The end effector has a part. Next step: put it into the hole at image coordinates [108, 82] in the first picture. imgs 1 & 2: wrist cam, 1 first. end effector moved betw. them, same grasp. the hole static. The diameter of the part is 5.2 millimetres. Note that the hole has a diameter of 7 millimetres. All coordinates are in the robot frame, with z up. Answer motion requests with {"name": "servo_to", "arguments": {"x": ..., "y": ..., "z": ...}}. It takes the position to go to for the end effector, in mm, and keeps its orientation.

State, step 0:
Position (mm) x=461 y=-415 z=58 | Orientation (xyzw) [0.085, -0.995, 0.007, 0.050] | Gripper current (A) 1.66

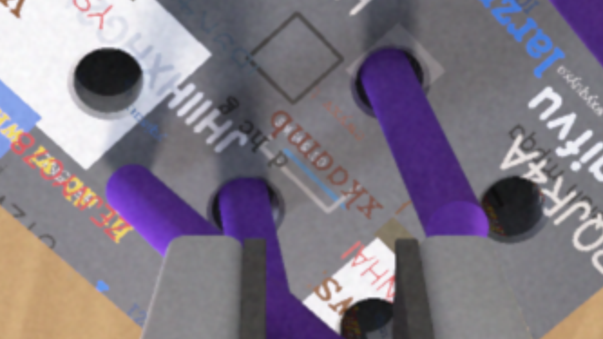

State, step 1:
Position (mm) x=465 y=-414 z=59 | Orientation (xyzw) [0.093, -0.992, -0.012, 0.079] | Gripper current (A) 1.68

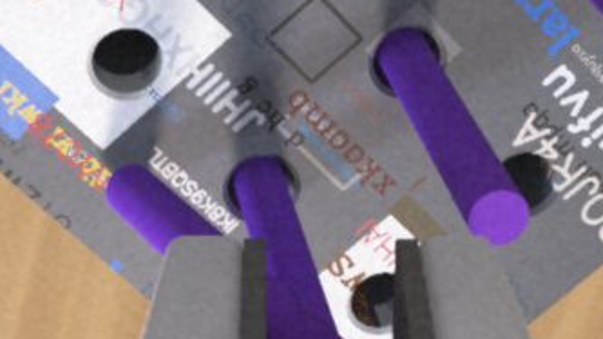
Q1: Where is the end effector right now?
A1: x=465 y=-414 z=59
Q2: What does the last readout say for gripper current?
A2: 1.68 A
